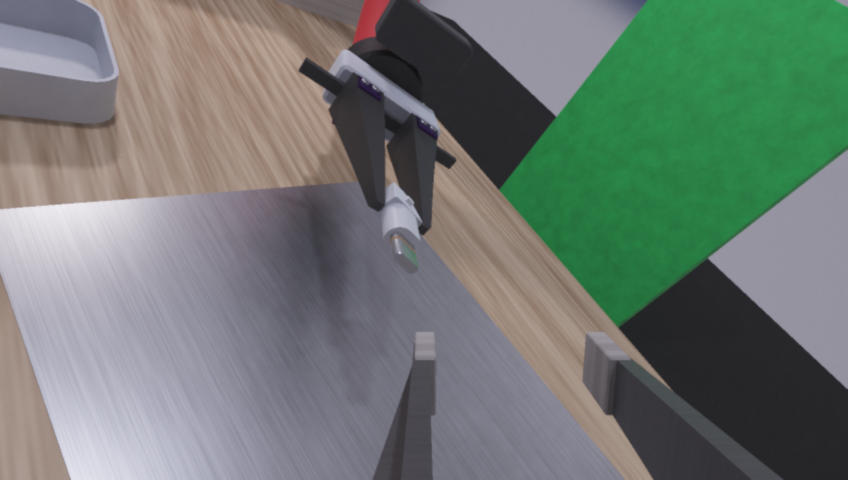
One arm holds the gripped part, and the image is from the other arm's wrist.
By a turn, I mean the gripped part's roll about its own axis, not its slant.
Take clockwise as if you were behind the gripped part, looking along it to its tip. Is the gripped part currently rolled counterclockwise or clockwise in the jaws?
Counterclockwise
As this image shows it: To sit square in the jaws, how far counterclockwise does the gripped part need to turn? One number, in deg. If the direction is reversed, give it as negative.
16.3
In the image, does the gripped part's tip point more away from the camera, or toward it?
Toward
